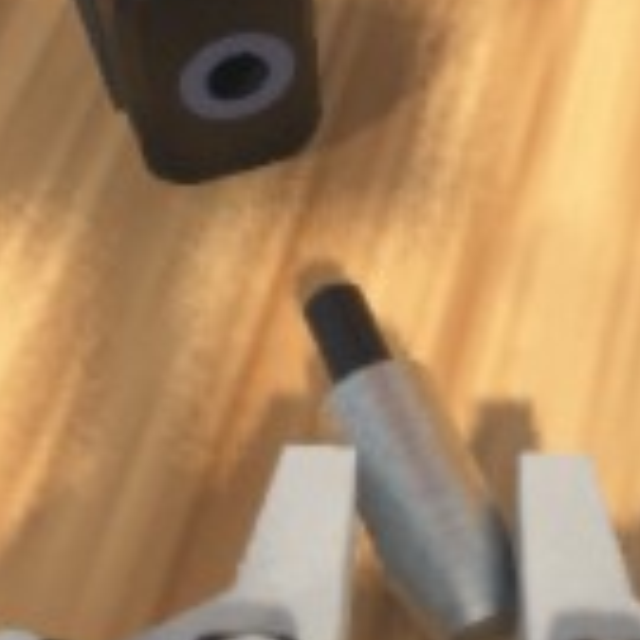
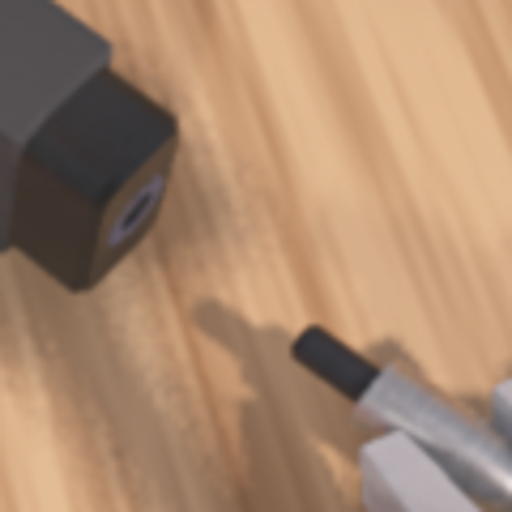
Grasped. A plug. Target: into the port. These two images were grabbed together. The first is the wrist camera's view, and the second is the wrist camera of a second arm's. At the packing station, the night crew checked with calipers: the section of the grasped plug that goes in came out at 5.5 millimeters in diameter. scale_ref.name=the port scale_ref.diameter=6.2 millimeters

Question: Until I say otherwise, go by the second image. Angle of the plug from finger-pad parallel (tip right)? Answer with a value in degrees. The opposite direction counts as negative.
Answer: -24
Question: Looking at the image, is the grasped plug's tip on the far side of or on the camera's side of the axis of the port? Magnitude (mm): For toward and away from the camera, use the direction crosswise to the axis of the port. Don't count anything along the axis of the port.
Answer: 0.3 mm to the far side
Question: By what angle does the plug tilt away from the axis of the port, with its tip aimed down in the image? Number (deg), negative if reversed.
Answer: +2
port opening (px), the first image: [237, 76]
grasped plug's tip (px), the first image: [329, 297]
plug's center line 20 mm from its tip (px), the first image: [416, 487]
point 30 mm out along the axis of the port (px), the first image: [344, 330]
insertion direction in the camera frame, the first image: [-0.38, -0.78, 0.49]
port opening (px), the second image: [136, 210]
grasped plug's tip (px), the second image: [299, 337]
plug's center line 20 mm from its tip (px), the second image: [434, 434]
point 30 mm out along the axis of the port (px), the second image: [324, 355]
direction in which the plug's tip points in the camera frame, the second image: [-0.74, -0.59, 0.32]
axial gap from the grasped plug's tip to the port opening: 26.1 mm
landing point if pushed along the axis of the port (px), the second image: [136, 212]
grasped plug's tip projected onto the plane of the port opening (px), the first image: [237, 79]
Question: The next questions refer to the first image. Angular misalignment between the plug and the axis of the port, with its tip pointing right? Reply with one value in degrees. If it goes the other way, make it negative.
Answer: -1
